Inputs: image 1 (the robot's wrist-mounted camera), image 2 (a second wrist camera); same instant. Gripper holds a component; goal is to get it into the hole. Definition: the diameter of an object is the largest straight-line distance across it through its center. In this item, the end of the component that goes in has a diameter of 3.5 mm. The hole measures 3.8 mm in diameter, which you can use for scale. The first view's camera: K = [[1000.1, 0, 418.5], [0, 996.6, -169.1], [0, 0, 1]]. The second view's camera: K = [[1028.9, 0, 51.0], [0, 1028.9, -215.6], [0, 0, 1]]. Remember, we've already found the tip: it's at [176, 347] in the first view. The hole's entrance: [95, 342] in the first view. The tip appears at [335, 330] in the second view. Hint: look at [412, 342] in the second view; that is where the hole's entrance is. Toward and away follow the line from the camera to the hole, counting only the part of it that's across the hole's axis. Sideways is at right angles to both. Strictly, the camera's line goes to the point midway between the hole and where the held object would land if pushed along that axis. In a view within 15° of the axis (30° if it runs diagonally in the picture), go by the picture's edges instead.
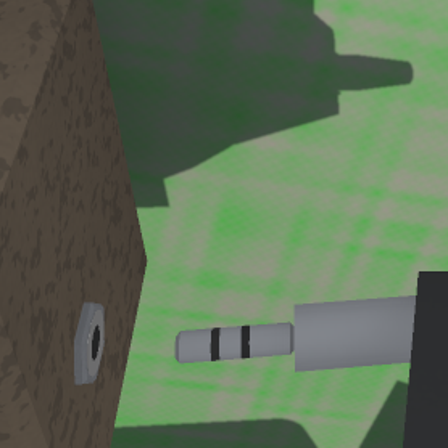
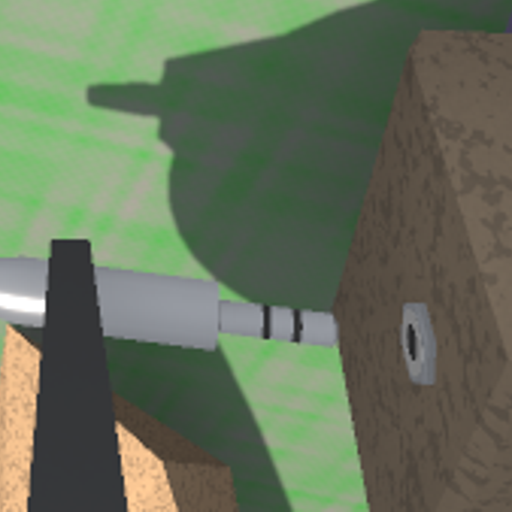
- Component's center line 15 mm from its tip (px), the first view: [303, 337]
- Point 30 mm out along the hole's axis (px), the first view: [351, 333]
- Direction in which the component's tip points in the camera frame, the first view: [-0.99, 0.02, -0.12]
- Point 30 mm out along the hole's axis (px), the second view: [156, 327]
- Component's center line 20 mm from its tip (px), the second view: [164, 308]
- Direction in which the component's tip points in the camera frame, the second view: [0.99, 0.10, -0.07]
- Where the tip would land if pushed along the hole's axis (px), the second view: [414, 335]
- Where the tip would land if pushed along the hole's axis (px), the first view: [97, 350]
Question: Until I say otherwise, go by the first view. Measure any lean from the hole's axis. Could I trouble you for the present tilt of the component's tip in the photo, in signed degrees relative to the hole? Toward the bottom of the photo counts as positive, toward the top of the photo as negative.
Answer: +2°
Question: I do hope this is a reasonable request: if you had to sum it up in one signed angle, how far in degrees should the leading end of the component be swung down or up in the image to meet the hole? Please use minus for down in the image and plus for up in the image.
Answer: +2°
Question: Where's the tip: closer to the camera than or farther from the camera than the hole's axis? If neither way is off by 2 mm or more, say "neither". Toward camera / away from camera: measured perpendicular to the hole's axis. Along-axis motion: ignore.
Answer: neither
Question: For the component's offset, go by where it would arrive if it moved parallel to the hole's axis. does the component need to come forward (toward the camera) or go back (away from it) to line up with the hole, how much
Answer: forward, 1.3 mm
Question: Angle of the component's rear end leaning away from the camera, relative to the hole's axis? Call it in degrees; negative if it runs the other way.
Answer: 3
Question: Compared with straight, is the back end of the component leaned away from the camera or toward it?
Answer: Away from the camera
